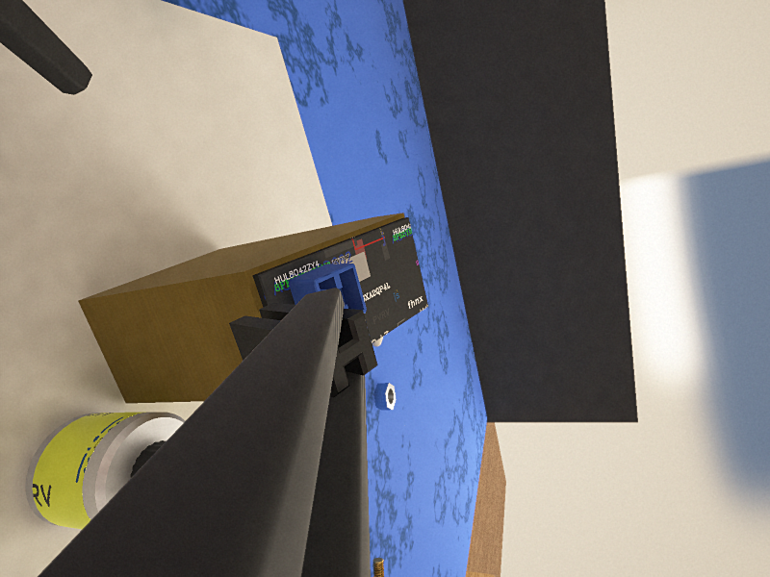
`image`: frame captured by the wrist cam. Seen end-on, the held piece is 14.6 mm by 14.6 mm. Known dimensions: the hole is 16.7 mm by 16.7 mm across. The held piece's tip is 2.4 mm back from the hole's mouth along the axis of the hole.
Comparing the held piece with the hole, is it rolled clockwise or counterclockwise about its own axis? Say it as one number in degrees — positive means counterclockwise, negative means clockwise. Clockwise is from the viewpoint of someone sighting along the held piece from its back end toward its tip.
0

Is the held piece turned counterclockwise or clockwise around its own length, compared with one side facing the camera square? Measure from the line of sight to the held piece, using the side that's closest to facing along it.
counterclockwise

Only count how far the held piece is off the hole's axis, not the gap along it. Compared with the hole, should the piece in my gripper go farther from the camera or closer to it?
It should go farther from the camera.

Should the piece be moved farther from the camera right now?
Yes

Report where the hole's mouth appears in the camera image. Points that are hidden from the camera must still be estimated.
(342, 297)

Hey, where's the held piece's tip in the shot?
(258, 335)

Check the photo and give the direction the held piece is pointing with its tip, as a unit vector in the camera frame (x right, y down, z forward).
[-0.72, -0.01, 0.69]

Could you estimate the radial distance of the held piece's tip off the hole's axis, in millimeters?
35.6 mm
